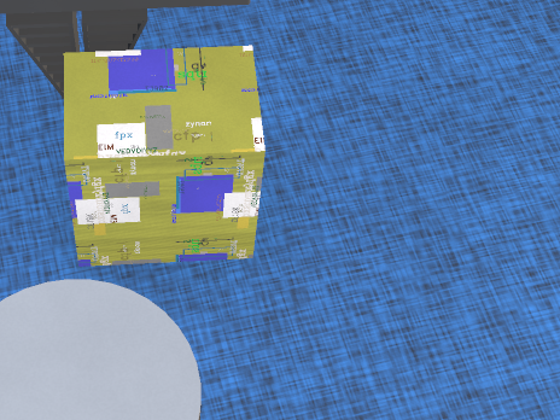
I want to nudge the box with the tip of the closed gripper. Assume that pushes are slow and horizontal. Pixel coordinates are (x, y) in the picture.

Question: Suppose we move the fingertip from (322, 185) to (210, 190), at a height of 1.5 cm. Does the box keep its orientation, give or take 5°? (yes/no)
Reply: yes

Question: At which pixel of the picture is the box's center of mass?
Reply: (162, 160)

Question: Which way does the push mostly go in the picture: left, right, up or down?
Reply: left
